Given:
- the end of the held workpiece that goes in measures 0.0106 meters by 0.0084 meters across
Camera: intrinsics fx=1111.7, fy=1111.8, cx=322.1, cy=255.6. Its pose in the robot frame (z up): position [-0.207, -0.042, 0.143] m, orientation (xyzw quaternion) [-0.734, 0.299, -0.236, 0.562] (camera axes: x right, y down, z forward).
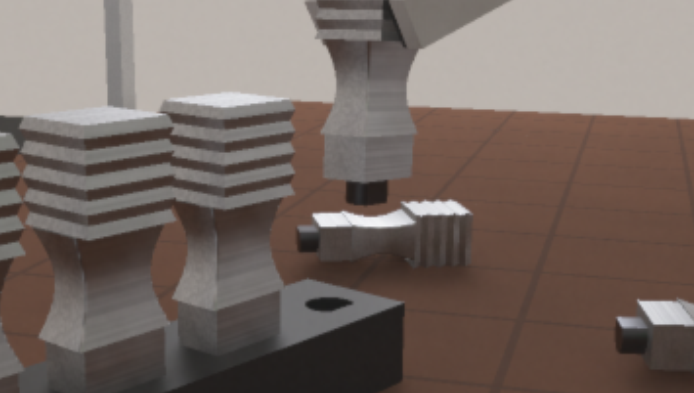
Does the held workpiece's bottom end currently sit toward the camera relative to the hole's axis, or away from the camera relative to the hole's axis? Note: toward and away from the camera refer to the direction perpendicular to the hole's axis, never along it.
away
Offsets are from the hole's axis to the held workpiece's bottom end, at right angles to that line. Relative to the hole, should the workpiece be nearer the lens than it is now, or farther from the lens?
Nearer
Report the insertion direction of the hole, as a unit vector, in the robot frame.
[0.00, 0.00, -1.00]
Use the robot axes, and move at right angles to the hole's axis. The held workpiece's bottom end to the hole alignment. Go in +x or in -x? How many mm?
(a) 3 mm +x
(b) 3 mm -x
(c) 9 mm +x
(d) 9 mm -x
d
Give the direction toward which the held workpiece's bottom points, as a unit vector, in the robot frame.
[-0.07, -0.04, -1.00]
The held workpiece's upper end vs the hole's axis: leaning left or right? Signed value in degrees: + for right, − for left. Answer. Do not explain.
1.3
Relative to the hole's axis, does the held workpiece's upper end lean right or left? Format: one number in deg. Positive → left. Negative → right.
-1.3
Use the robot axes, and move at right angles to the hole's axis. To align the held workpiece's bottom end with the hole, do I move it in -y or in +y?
+y
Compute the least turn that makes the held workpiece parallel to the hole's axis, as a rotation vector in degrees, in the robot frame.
[2, -4, 0]
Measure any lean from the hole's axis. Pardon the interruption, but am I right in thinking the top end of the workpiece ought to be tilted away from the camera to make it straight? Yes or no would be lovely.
No
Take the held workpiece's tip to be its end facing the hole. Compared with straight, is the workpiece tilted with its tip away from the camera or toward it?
It's tilted with its tip toward the camera.
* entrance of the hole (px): [329, 304]
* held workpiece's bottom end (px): [366, 203]
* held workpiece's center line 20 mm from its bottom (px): [370, 120]
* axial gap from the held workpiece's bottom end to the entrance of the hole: 25 mm
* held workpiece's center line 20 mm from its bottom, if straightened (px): [368, 121]
